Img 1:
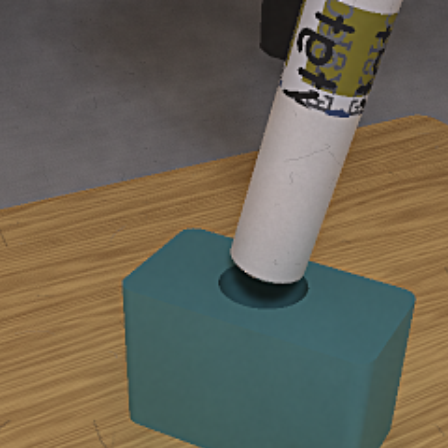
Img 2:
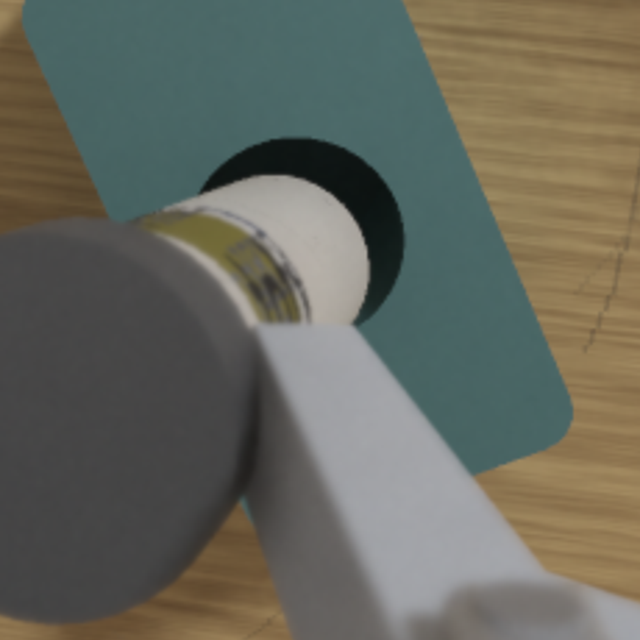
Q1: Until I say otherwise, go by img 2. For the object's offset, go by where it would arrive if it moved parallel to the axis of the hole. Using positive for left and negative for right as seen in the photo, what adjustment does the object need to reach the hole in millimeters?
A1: -2.2 mm

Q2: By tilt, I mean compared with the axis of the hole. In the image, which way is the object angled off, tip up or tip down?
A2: Tip down

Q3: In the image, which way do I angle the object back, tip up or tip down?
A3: Tip up

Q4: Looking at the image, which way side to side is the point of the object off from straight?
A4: Right

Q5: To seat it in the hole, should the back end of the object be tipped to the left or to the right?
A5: right

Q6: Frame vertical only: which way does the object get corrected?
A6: Toward the top
